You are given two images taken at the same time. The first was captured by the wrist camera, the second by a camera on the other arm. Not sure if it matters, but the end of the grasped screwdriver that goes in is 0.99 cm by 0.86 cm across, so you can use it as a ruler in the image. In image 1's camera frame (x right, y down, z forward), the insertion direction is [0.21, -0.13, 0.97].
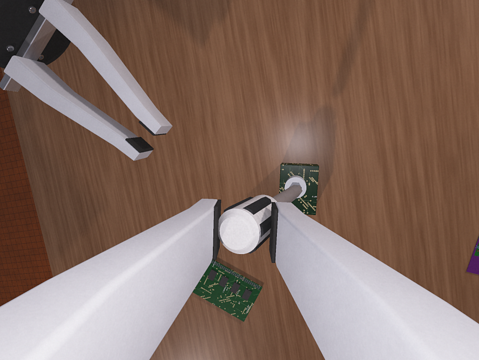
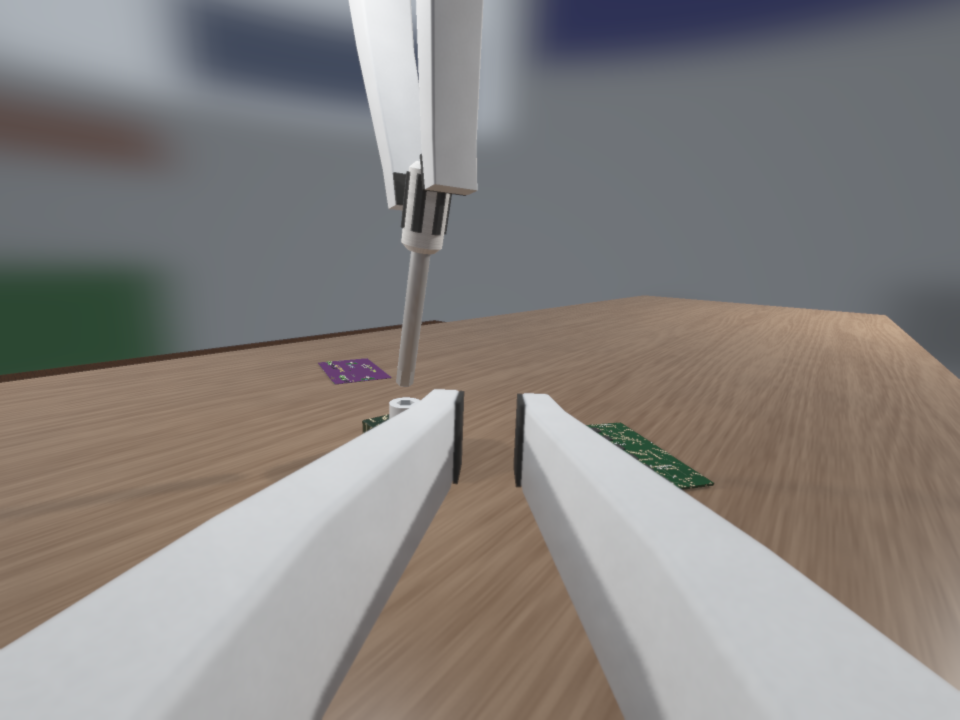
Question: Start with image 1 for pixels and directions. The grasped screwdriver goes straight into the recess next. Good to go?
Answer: No. Tilt the grasped screwdriver's back end 13 degrees right, pivoting on its tip. Shift the grasped screwdriver 1 mm left. Then guide it straight in.
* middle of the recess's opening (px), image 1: [295, 187]
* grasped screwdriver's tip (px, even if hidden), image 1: [296, 190]
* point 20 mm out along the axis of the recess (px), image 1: [295, 191]
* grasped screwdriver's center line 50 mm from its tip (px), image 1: [279, 202]
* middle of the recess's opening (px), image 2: [405, 402]
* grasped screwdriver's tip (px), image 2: [404, 383]
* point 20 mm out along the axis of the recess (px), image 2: [405, 369]
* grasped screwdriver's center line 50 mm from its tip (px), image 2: [414, 300]
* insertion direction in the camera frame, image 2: [-0.04, 0.97, 0.24]
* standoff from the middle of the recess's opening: 11 mm
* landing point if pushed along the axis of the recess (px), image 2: [404, 402]
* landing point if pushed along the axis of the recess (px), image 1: [296, 187]
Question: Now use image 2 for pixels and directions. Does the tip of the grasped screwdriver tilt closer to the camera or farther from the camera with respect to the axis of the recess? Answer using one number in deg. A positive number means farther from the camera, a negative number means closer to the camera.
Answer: 11
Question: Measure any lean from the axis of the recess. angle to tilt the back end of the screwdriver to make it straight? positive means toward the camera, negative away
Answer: -11°
